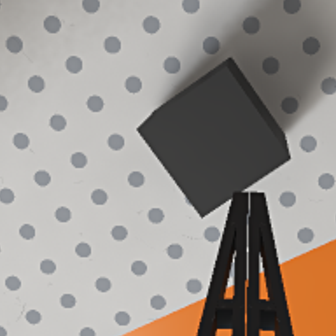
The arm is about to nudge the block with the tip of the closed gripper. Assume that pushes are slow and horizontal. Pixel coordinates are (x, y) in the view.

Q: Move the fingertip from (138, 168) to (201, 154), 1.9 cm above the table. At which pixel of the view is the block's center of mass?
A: (217, 132)

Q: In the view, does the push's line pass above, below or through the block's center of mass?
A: Below it

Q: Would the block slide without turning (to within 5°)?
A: No
